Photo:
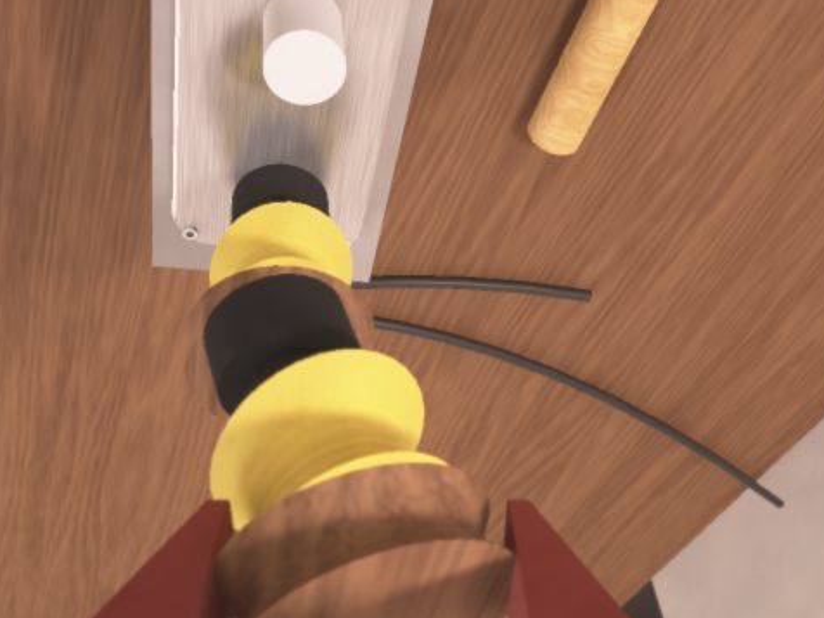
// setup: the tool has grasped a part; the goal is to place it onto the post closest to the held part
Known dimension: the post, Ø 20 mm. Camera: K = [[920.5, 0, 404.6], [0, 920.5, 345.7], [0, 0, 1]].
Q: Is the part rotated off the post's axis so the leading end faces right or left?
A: left
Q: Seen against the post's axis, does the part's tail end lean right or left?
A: right
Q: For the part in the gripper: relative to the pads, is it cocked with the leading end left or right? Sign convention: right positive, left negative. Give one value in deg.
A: -19
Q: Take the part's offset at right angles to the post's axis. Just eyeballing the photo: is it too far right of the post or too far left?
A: It's too far left.
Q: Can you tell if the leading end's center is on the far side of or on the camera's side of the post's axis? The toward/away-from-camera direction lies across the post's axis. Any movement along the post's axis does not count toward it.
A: far side
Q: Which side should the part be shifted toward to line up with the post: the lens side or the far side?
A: the lens side
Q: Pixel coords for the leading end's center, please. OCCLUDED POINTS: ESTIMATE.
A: (274, 327)
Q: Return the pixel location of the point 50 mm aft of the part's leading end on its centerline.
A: (346, 532)
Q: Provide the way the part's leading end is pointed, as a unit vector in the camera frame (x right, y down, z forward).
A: [-0.33, -0.70, 0.63]
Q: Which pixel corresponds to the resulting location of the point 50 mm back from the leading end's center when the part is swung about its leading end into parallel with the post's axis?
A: (275, 545)
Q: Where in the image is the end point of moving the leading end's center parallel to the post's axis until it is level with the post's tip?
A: (273, 126)
